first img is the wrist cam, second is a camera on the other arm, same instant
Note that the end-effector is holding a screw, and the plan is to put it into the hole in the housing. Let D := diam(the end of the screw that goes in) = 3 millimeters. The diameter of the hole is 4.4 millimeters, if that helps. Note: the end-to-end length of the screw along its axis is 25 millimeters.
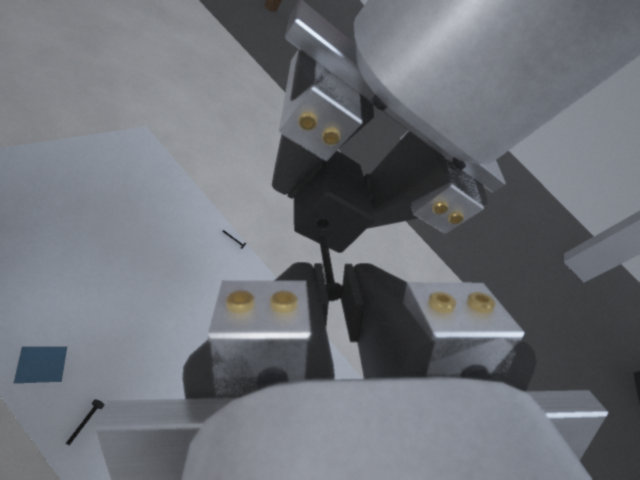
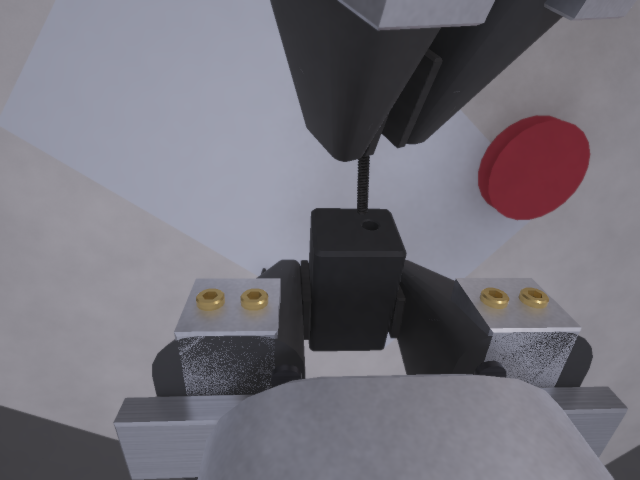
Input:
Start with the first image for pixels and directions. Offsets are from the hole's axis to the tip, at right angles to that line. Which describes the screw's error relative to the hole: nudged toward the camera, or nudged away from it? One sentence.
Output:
It's nudged away from the camera.

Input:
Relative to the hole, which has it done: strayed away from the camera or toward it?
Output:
away

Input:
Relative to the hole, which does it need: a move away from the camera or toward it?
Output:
toward

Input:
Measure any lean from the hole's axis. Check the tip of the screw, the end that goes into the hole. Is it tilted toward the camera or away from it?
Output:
Toward the camera

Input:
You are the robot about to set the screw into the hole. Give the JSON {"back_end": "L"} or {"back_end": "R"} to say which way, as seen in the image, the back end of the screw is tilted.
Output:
{"back_end": "R"}

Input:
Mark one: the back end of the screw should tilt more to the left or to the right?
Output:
left

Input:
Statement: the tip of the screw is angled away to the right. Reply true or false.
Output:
false
